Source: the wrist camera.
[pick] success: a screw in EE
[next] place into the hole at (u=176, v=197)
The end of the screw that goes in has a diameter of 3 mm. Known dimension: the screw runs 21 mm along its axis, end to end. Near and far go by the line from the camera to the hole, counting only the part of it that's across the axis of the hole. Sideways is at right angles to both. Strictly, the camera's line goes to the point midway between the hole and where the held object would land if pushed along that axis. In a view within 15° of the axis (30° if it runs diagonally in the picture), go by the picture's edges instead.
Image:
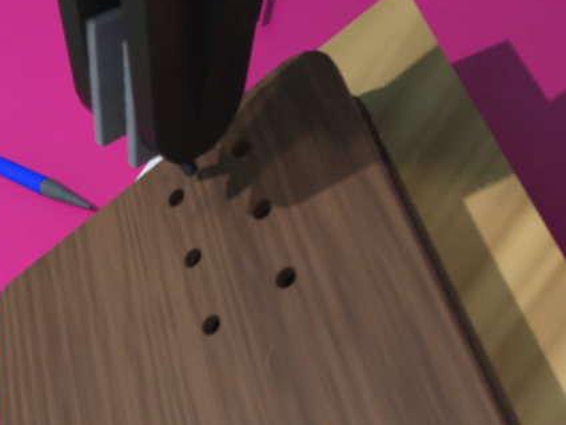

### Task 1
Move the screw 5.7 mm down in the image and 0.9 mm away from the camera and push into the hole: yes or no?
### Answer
No. Swing the screw's rear end 11.5° down in the image and 15.3° away from the camera, pivoting on its tip. Then make that move, and guide it straight in.
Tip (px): (190, 170)
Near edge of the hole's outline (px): (181, 202)
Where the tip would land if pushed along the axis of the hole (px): (196, 175)
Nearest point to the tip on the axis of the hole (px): (170, 192)
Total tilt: 19.0°
